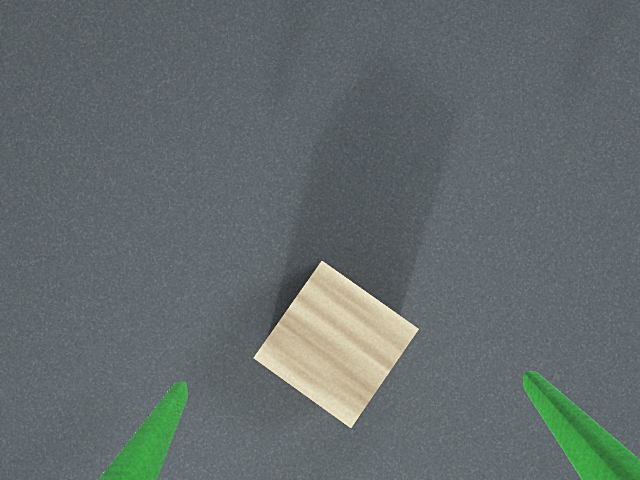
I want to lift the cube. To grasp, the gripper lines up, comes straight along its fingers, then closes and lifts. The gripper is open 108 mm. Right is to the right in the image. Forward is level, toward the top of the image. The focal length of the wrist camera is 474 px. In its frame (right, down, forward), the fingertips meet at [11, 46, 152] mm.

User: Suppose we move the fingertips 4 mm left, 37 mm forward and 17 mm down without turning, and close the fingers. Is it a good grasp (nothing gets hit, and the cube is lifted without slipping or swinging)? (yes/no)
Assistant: no

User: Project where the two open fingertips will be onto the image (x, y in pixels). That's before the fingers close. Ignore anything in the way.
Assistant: [190, 273] and [488, 264]
